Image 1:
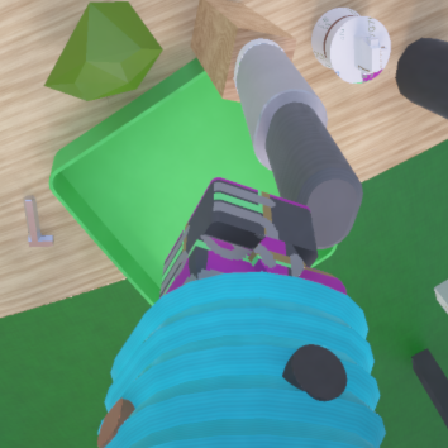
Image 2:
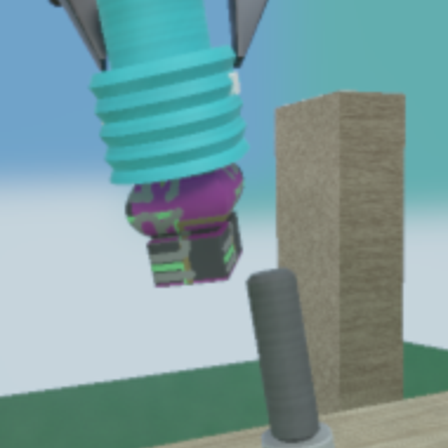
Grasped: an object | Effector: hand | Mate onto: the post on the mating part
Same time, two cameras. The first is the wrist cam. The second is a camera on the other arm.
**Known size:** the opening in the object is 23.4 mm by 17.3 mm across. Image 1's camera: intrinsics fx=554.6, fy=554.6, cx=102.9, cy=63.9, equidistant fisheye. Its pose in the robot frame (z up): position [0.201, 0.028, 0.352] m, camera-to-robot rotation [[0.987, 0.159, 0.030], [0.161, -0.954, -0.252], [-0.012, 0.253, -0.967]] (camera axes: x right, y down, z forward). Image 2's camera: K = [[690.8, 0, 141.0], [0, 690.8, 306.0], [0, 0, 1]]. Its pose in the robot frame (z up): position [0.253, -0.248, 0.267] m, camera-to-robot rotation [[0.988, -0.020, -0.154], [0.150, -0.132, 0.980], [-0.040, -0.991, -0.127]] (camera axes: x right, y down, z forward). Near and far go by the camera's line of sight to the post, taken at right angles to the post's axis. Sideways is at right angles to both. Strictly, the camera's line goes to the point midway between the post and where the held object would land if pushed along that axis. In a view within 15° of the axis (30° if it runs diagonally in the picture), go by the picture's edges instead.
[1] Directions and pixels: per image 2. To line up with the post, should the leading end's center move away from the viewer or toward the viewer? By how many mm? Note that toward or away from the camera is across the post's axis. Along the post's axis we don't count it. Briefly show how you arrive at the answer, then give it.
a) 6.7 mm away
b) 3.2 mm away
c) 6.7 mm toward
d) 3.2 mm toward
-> Image 2: leading end at (200, 269), post at (269, 271)
Image 1: leading end at (234, 238), post at (328, 214)
Let g be the gap along the axis, d the offset away from image 2's camera, and s the offset to the right in image 2
s ≈ -21.0 mm
In image 2 it looks 4.3 mm out along the axis: 1.0 g + 0.09 d = 4.3
In image 1 it looks -3.8 mm out along the axis: 0.53 g - 0.67 d + 0.52 s = -3.8
Solving: g = 4.9 mm, d = -6.7 mm
Final answer: a
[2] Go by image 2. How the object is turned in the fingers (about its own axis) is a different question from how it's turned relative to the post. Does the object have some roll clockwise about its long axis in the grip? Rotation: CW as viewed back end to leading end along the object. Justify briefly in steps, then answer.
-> Across its leading end, its midline runs from (165, 273) to (237, 265)
Square in the fingers, that would run from (164, 277) to (236, 261)
So it's rolled about 22° clockwise
Final answer: yes
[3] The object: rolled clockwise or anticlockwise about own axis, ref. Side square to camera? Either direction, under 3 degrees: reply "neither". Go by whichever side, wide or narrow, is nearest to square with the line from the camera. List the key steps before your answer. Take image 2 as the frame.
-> Across its leading end, its midline runs from (165, 273) to (237, 265)
Square to the camera, that would run from (164, 276) to (237, 262)
So it's rolled about 15° clockwise
Final answer: clockwise
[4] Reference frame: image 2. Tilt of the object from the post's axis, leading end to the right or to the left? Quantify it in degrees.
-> 0 degrees
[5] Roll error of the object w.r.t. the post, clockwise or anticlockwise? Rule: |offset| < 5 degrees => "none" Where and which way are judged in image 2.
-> clockwise
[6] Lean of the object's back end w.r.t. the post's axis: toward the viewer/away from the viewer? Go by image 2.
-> toward
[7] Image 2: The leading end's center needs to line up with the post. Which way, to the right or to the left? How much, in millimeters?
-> 21.0 mm right
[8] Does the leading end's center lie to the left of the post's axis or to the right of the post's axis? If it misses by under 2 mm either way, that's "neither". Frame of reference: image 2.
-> left
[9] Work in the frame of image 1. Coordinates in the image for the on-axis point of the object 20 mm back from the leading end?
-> (234, 308)
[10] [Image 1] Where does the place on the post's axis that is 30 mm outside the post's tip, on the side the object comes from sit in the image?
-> (361, 290)
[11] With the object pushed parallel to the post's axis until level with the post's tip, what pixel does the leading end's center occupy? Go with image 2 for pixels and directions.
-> (203, 284)
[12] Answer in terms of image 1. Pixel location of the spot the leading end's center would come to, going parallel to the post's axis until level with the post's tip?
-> (233, 227)
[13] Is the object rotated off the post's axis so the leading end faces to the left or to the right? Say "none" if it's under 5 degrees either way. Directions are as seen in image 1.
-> right
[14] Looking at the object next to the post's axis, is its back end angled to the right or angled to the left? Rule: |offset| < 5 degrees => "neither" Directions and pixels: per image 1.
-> left
